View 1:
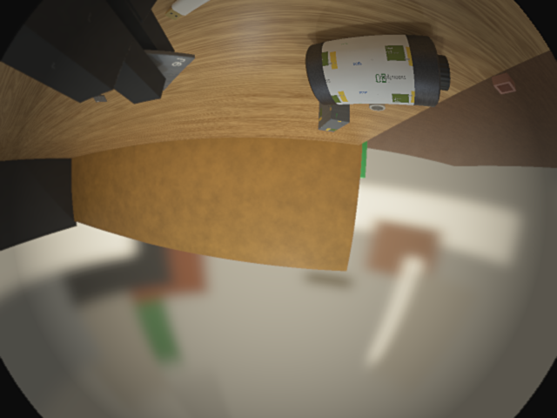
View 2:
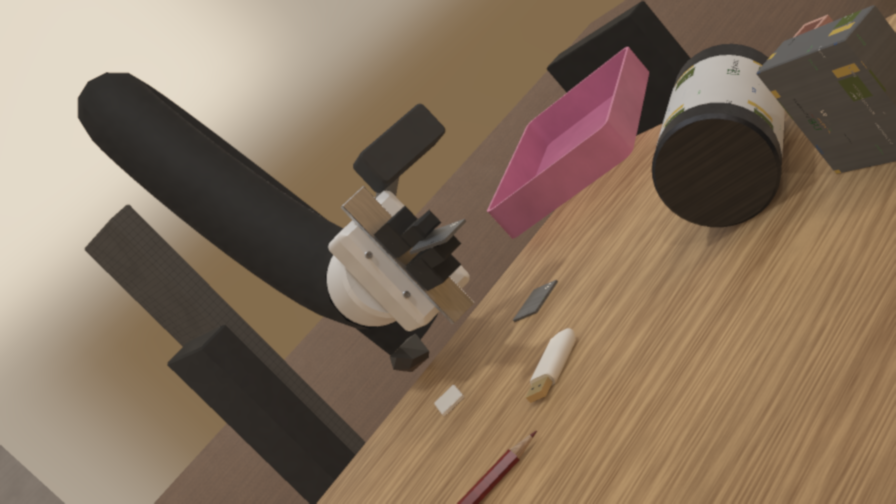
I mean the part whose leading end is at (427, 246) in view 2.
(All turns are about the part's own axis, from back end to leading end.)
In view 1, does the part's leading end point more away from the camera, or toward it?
away

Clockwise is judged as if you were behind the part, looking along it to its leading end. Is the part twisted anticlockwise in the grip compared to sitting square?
yes

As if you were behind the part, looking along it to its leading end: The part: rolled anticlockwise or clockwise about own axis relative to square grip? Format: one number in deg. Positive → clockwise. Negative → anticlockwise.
-19.3

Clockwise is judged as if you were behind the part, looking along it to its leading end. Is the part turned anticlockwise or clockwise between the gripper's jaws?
anticlockwise

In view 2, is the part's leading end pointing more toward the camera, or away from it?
toward

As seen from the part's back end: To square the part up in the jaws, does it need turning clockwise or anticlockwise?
clockwise
